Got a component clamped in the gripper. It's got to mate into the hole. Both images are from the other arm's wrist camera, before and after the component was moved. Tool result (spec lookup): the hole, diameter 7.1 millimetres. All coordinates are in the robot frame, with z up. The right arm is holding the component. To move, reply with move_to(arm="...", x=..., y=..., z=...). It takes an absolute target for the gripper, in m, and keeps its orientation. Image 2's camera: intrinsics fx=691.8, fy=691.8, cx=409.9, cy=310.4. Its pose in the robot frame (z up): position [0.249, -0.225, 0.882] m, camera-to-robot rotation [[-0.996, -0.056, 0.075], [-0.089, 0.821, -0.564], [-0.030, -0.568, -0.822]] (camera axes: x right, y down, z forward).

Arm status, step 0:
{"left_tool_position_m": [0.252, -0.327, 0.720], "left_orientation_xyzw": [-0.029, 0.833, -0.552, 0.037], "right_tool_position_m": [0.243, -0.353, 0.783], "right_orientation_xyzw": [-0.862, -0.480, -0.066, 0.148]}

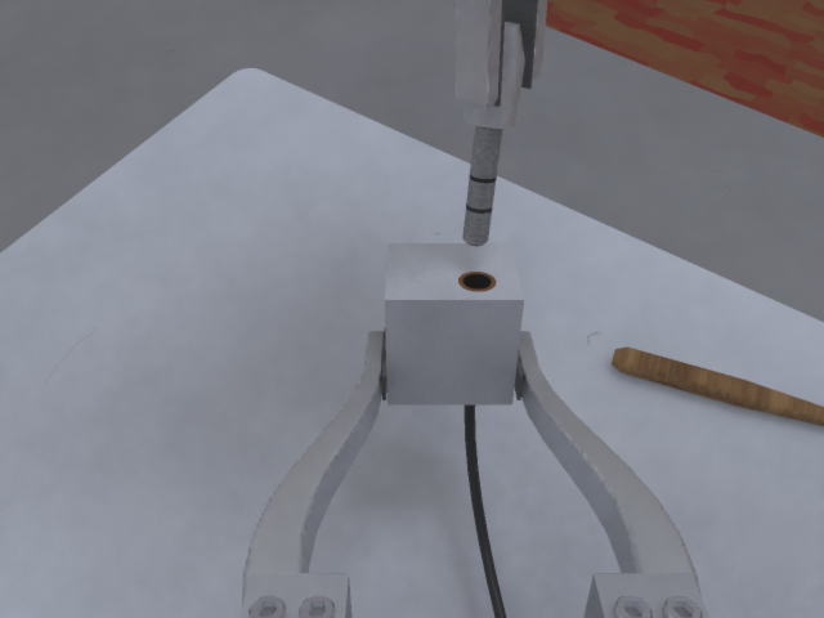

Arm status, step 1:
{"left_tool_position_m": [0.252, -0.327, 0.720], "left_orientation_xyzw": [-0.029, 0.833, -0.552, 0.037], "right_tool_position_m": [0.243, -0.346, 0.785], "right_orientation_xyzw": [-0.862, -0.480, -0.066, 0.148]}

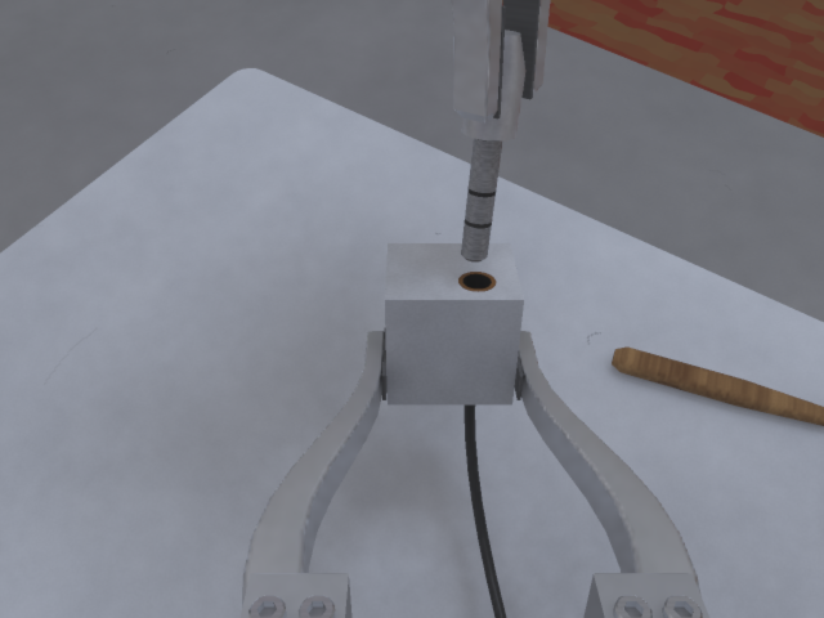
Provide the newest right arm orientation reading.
[-0.862, -0.480, -0.066, 0.148]
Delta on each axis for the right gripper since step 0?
[0.000, 0.007, 0.002]
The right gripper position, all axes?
[0.243, -0.346, 0.785]
